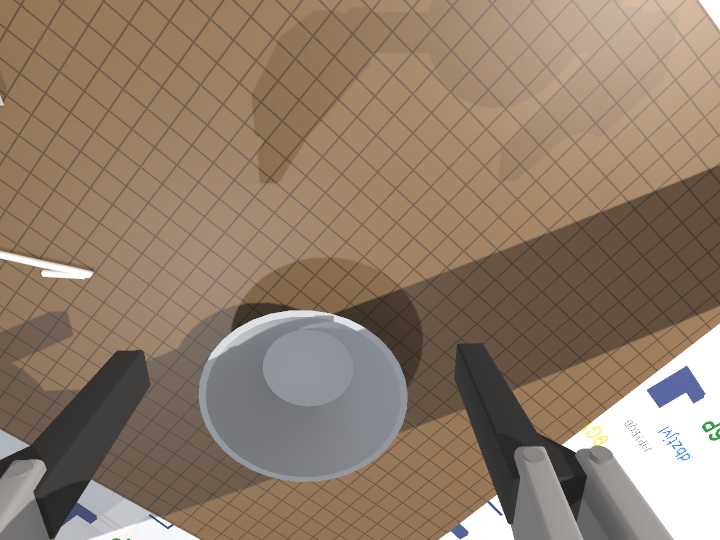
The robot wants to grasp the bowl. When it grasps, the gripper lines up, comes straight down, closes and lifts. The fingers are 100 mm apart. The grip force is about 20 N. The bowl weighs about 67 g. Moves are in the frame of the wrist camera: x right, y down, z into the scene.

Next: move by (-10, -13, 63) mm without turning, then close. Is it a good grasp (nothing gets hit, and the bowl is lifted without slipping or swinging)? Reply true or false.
false

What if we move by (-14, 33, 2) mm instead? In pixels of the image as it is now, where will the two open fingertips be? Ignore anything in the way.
(108, 467) and (412, 459)

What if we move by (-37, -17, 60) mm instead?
(124, 302) and (347, 298)

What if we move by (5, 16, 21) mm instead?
(187, 401) and (458, 394)

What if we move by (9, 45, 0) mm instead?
(175, 507) and (483, 498)

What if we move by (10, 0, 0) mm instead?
(178, 368) and (485, 361)

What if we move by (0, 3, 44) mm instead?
(194, 354) and (434, 349)
